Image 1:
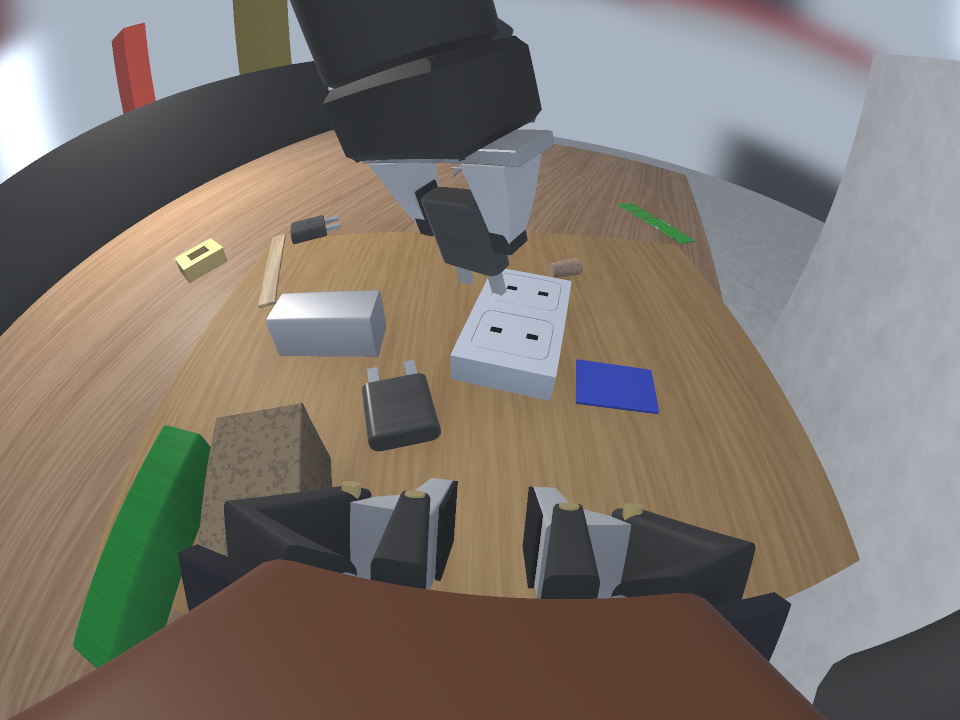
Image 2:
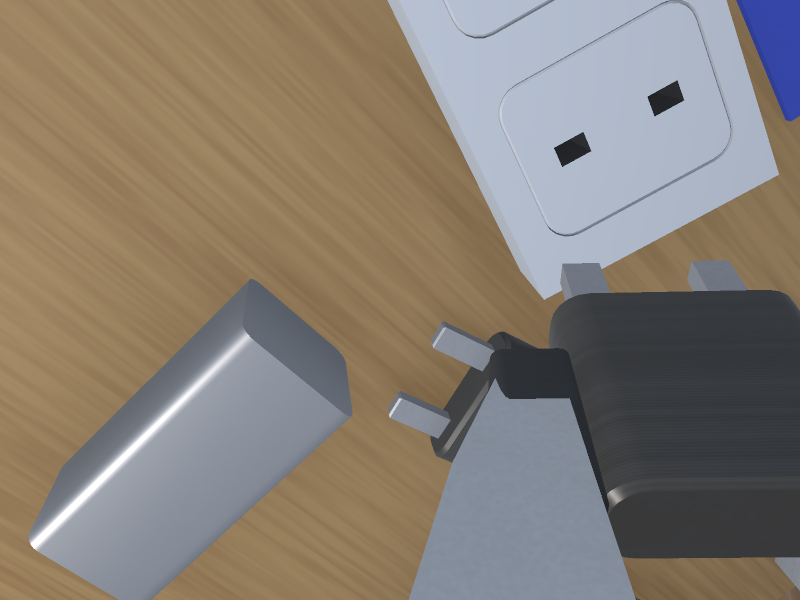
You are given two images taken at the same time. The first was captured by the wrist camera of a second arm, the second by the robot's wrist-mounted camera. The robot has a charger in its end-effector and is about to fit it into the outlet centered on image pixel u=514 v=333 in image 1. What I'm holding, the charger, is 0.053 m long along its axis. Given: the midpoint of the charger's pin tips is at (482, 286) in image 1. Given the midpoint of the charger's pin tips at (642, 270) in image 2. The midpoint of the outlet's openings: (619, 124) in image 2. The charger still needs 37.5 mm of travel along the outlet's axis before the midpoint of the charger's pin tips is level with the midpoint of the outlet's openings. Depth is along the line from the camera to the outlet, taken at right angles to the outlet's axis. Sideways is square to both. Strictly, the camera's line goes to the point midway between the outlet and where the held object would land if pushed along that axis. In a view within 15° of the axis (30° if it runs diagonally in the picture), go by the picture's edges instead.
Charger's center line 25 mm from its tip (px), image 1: (470, 247)
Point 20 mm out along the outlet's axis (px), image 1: (517, 306)
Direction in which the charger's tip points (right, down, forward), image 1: [0.24, 0.64, 0.73]
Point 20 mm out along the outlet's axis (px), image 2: (662, 141)
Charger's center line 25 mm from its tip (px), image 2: (686, 364)
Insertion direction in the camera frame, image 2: [-0.13, -0.38, 0.92]
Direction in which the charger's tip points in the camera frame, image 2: [0.01, -0.58, 0.81]
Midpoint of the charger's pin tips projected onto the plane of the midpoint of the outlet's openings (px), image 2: (569, 212)
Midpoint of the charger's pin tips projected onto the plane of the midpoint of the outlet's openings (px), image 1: (481, 340)

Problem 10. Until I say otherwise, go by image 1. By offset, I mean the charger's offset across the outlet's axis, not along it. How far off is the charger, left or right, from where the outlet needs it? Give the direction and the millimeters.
19.0 mm left

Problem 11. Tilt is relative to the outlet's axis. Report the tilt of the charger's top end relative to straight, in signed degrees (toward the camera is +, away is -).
+6°

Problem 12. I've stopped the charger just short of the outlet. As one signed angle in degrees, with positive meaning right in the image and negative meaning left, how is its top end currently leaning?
-15°

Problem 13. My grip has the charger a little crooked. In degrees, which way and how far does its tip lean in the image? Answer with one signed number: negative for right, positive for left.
-15°

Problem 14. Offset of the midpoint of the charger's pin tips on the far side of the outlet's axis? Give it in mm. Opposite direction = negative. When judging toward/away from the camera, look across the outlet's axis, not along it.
-9.1

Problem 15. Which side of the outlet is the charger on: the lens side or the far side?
the lens side

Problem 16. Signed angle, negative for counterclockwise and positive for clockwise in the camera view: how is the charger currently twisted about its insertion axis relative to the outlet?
25°

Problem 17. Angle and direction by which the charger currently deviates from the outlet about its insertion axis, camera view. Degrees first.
25° clockwise

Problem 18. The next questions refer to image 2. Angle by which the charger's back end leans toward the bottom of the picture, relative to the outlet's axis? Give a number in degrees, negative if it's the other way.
16

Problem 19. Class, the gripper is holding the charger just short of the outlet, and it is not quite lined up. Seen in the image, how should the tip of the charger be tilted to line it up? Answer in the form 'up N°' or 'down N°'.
down 16°
